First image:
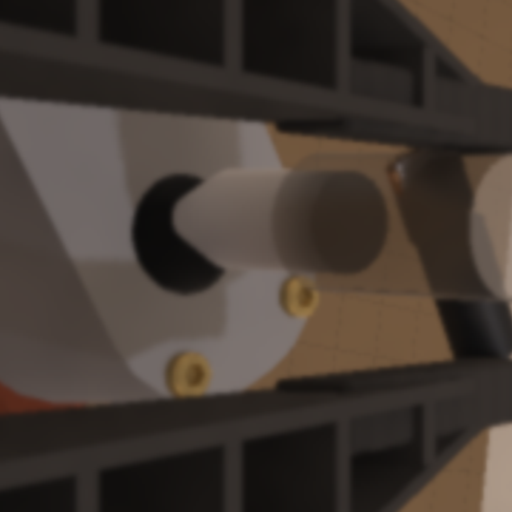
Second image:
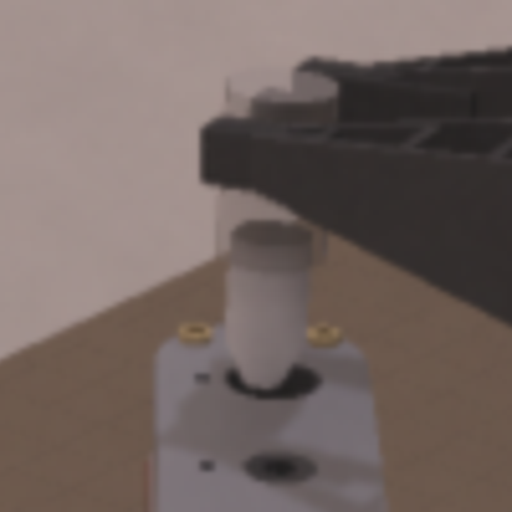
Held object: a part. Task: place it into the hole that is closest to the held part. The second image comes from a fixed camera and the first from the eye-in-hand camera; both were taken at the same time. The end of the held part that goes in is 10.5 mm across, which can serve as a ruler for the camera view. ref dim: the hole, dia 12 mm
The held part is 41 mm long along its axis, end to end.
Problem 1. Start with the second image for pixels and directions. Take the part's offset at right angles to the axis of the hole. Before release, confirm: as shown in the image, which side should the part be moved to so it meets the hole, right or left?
Right
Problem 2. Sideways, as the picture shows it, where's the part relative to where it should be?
Too far left
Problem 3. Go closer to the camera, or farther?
Farther.
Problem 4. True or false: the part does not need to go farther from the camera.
False
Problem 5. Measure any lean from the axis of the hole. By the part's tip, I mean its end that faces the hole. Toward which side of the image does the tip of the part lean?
Left
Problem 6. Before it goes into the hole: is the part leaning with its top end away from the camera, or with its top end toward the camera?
away
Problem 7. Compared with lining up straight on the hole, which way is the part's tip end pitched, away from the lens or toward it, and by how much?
Toward the lens, 3.0°
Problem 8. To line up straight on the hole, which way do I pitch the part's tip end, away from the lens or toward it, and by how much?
Away from the lens, 3.0°
